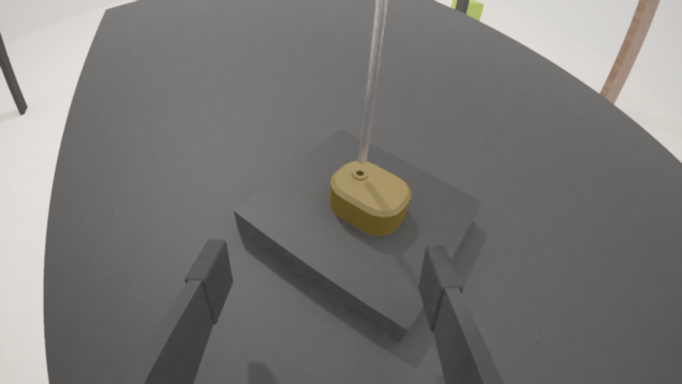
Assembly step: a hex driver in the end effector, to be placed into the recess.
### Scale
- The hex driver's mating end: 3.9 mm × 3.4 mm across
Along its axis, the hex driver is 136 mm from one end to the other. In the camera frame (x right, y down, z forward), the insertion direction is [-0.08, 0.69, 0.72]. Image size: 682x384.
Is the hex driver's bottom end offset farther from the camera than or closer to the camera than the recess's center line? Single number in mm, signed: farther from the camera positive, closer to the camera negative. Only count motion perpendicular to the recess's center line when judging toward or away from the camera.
-0.1
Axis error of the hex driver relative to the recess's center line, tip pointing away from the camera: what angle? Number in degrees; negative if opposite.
2
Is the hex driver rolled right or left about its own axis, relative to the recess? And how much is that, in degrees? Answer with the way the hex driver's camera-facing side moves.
Can't tell exactly from this view: probably between 44° left and 2° left. A closer look or another angle would help.
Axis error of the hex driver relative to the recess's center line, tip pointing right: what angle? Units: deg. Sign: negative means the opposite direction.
1
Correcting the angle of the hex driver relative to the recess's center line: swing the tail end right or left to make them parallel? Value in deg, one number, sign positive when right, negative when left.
1
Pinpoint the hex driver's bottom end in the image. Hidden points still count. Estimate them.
[362, 161]
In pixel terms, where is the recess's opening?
[360, 173]
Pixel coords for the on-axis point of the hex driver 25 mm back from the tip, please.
[367, 117]
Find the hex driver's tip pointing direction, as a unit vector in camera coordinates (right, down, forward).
[-0.05, 0.66, 0.75]
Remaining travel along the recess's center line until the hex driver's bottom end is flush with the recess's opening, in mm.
7.2 mm
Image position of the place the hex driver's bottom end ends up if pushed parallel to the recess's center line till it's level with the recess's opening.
[360, 173]
